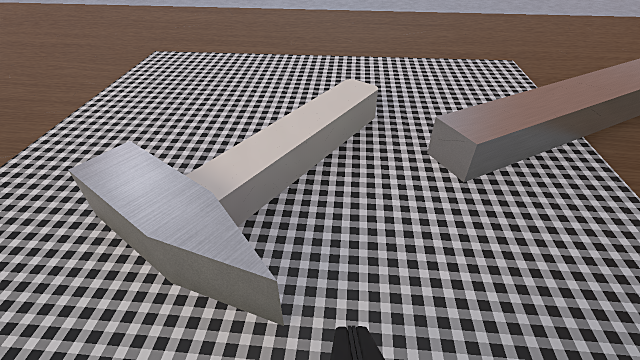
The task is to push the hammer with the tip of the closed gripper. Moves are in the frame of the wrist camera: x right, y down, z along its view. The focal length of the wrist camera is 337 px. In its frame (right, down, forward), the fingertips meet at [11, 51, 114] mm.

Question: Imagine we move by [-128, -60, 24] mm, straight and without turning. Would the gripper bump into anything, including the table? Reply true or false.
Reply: true

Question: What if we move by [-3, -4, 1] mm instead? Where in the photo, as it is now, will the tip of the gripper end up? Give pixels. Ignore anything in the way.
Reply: [342, 319]

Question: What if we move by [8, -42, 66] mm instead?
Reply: [355, 195]

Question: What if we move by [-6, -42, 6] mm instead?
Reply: [333, 204]
